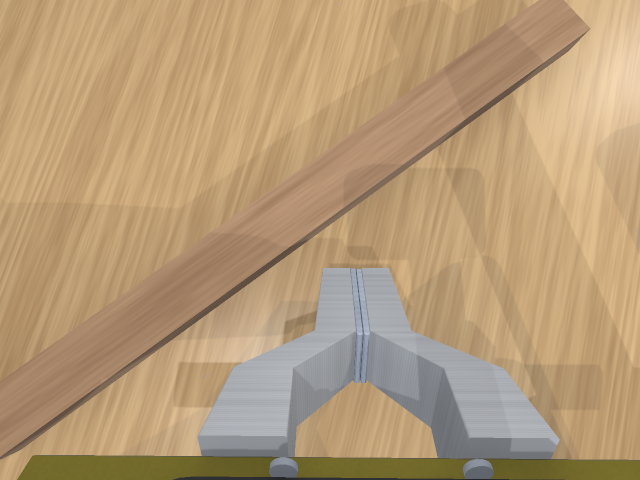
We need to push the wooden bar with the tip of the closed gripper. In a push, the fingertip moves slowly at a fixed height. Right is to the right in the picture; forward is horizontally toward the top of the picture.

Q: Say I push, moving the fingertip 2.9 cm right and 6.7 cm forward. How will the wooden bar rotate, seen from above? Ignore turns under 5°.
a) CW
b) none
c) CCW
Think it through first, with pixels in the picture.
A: The push goes from (354, 291) to (433, 100).
In the picture, it goes mostly up.
The center of mass is at (297, 211).
The push's line passes right of the center of mass.
Pushing up, right of the center of mass, turns it counterclockwise.
Answer: c

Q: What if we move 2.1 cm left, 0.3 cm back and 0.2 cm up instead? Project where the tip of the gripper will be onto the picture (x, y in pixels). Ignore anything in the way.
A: (290, 302)
